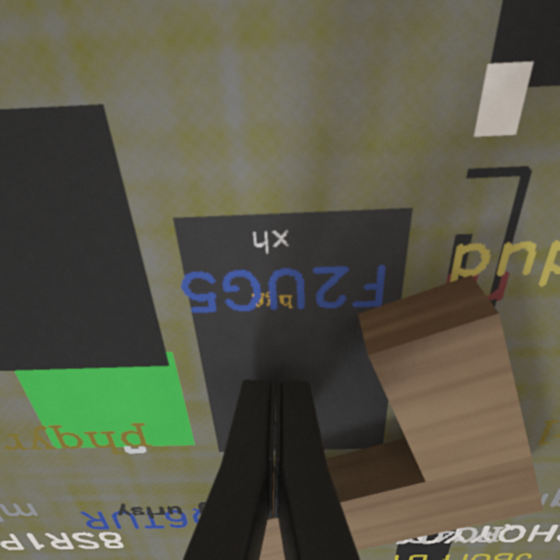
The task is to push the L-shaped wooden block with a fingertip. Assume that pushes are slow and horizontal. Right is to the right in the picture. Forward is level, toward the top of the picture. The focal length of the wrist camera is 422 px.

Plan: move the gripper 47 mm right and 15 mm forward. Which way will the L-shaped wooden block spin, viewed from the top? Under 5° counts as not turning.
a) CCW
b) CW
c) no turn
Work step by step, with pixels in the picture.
The push goes from [275, 410] to [514, 359].
In the picture, it goes mostly right.
The center of mass is at [391, 465].
The push's line passes above the center of mass.
Pushing right, above the center of mass, turns it clockwise.
Answer: b

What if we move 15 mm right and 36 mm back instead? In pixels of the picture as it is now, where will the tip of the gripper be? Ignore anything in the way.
[332, 506]

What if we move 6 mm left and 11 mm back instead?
[251, 443]
